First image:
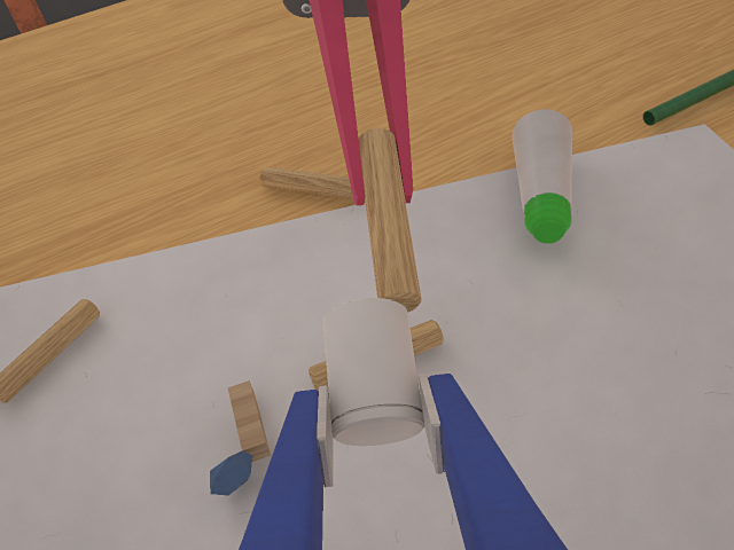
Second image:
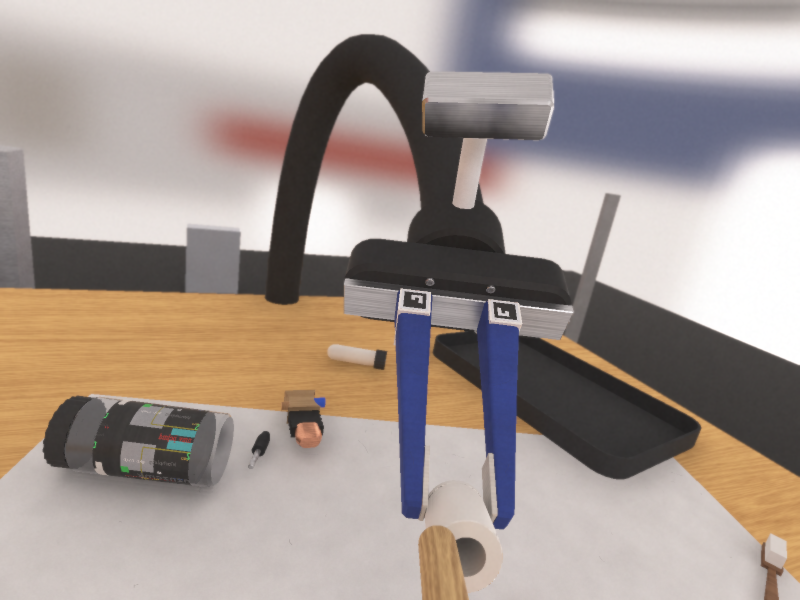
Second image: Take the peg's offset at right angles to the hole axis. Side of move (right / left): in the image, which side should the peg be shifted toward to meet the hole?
Right
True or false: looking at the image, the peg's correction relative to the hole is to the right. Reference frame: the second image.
True
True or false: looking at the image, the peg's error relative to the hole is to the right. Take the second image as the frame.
False
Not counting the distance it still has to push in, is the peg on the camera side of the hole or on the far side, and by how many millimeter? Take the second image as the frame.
On the camera side, 7.0 mm.
